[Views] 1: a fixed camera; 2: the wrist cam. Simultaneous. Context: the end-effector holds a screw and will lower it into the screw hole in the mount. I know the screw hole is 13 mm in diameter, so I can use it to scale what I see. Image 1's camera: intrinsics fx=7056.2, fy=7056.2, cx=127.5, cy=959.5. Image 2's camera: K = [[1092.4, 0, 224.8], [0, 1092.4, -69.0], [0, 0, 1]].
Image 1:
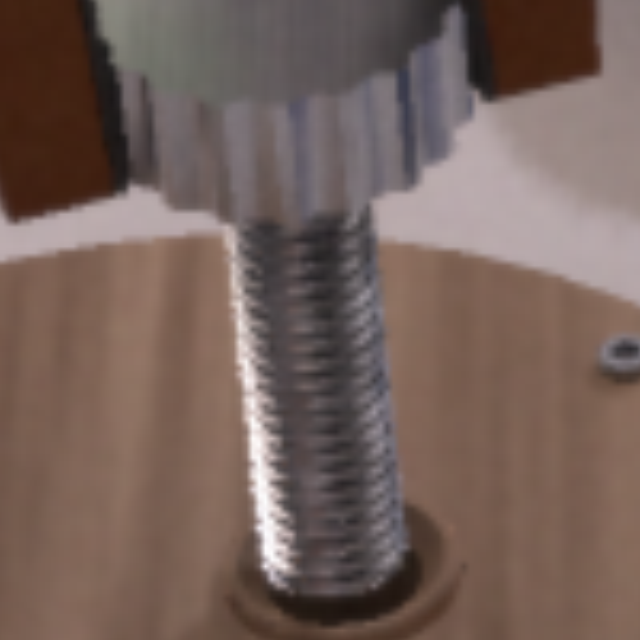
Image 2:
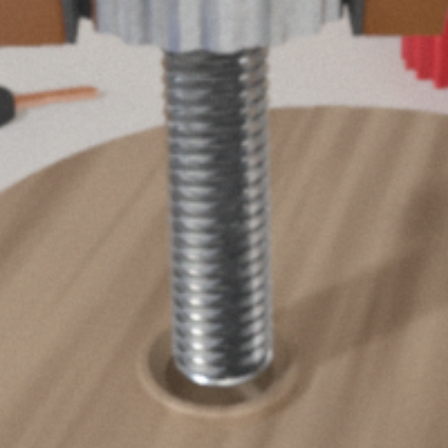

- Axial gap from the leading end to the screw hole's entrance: 0.2 mm
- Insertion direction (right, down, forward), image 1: [0.10, 0.73, 0.68]
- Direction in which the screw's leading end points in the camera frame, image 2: [0.02, 0.96, 0.28]
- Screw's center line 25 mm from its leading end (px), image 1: [309, 315]
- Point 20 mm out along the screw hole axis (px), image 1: [321, 366]
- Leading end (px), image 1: [335, 556]
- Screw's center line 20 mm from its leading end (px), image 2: [218, 207]
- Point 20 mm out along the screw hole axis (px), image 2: [215, 207]
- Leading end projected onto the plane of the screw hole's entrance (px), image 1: [335, 558]
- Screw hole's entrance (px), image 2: [219, 356]
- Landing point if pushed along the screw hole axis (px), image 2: [222, 357]
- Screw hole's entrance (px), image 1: [341, 557]
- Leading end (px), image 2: [222, 356]
